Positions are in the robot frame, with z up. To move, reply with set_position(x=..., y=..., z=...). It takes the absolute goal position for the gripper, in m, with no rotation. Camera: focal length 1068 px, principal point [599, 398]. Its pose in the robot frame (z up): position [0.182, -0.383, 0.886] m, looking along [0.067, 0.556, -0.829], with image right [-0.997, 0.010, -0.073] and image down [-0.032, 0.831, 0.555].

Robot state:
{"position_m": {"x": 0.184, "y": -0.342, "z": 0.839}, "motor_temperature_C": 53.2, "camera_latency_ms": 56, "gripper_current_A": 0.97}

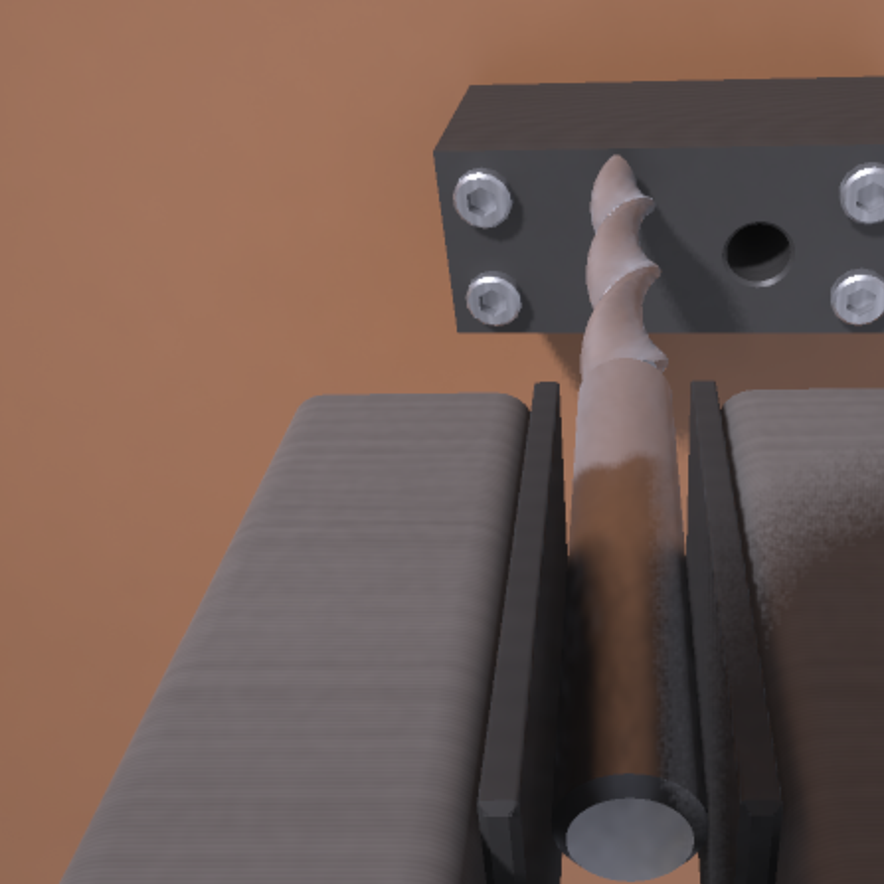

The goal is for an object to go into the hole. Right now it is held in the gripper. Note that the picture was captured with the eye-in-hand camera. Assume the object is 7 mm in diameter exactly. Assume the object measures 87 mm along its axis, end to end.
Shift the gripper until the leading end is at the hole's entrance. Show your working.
Now at {"x": 0.184, "y": -0.342, "z": 0.839}
Move by {"x": -0.016, "y": 0.010, "z": -0.003}
x: 0.184 - 0.016 = 0.168
y: -0.342 + 0.010 = -0.332
z: 0.839 - 0.003 = 0.836
=> set_position(x=0.168, y=-0.332, z=0.836)
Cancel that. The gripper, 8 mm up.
set_position(x=0.184, y=-0.342, z=0.847)
